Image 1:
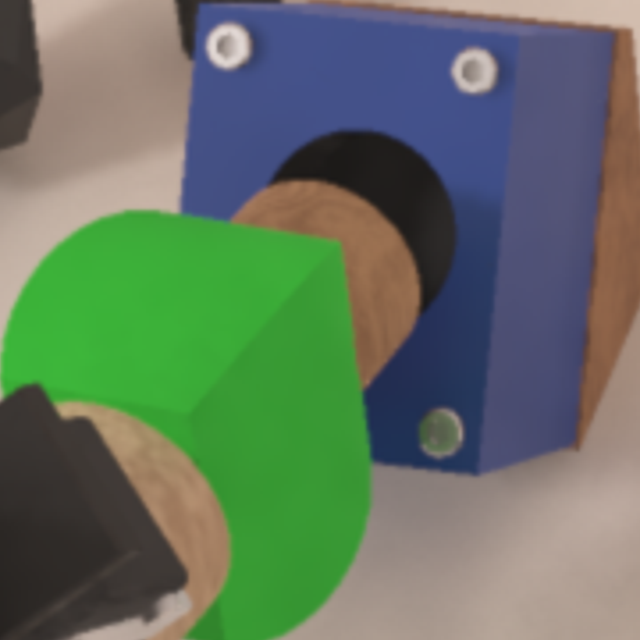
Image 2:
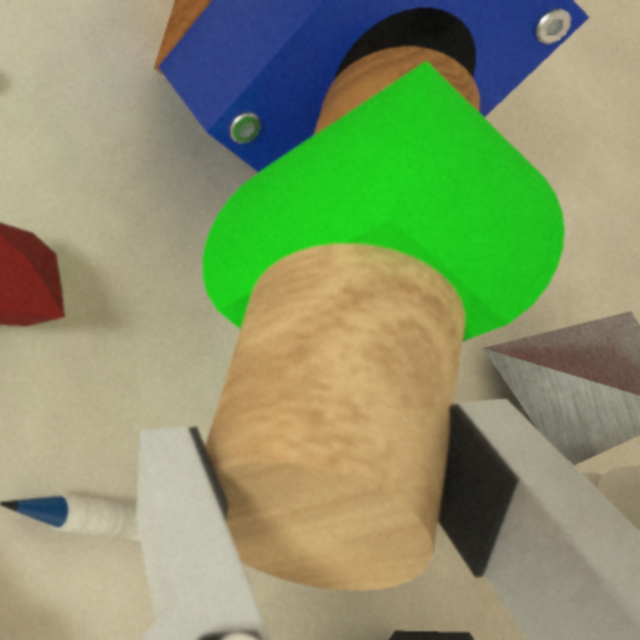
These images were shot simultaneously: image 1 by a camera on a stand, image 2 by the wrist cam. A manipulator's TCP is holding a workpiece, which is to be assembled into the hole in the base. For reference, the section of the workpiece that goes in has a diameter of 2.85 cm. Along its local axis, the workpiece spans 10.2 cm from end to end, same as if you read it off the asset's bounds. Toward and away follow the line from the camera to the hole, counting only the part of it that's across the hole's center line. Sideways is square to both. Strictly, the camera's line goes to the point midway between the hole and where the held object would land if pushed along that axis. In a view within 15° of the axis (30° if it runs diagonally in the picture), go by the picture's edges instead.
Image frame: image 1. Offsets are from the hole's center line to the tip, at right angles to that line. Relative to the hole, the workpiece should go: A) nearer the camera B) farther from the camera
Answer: A
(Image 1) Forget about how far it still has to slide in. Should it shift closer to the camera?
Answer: Yes
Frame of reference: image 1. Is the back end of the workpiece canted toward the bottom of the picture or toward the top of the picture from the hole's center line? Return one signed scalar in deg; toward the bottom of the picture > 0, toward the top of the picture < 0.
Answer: 27
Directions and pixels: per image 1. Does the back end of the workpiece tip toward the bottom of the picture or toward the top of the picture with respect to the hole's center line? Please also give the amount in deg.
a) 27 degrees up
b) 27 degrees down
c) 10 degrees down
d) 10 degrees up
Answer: b
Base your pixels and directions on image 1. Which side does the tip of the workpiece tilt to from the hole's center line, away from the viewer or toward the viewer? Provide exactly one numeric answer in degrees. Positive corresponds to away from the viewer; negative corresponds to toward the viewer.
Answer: -17
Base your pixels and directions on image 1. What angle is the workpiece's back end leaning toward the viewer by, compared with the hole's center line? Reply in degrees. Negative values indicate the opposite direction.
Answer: -17
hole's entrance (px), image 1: [355, 234]
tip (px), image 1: [330, 266]
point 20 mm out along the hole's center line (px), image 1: [308, 241]
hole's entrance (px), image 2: [402, 81]
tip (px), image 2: [398, 106]
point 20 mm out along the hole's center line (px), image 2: [448, 113]
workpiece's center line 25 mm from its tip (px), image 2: [380, 187]
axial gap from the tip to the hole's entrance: 7 mm
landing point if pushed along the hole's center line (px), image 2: [384, 95]
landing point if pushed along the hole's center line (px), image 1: [347, 263]
